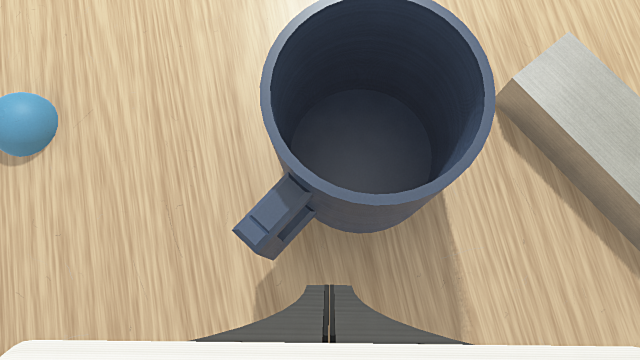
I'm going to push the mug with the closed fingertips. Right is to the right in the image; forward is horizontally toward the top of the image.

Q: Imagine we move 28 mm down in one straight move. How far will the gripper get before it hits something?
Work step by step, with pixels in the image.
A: Path of the gripper's tip: (329, 298) to (329, 295)
Height above the table: 75 mm to 47 mm
Nothing is in the way.
Answer: All the way
